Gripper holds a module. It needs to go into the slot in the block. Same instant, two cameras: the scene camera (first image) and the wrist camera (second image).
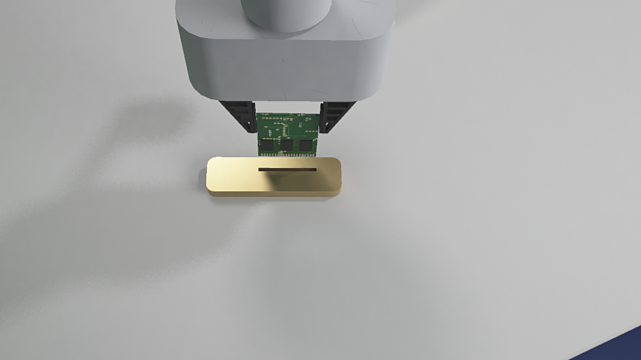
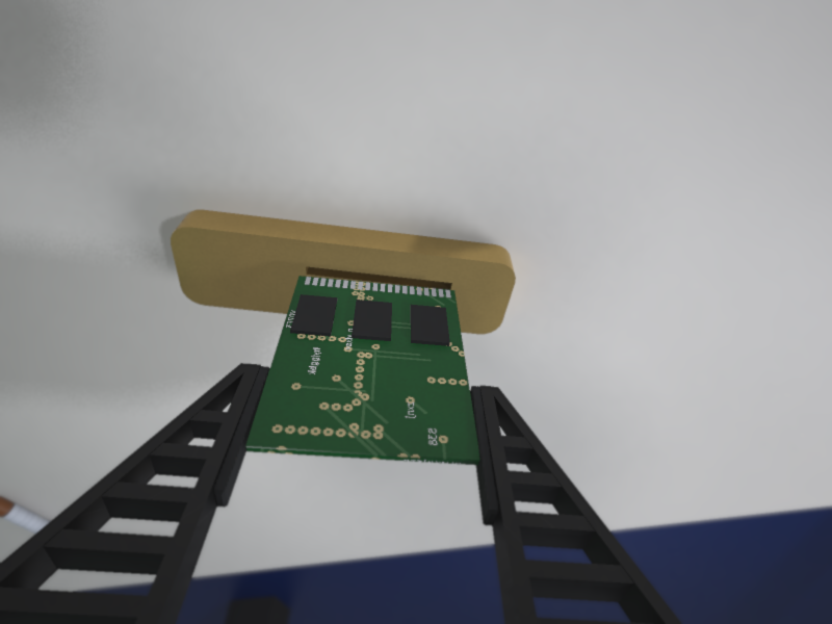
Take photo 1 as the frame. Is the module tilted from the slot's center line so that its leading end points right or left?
left
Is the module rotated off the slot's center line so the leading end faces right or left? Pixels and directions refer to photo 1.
left
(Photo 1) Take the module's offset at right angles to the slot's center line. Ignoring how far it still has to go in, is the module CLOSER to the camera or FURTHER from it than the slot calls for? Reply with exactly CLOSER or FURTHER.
FURTHER
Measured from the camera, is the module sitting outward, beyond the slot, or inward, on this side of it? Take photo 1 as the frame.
Outward
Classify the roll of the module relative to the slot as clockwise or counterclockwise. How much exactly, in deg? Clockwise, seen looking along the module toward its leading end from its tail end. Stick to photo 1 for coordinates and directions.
0°
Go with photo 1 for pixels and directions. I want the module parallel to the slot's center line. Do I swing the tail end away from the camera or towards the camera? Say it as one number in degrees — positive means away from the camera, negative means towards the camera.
-3
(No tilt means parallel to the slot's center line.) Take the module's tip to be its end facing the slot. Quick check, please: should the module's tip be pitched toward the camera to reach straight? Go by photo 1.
No
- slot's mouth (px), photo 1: x=287, y=169
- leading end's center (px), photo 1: x=287, y=155
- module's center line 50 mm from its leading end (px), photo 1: x=288, y=118
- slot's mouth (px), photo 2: x=379, y=278
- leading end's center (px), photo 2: x=377, y=285
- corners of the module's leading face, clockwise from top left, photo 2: x=300, y=275, x=453, y=289, x=452, y=294, x=300, y=280
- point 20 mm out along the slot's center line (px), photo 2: x=374, y=322
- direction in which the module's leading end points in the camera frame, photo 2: [-0.02, -0.61, 0.79]
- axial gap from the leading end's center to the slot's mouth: 11 mm
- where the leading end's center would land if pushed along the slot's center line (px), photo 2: x=380, y=262
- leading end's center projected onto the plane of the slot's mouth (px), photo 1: x=287, y=162
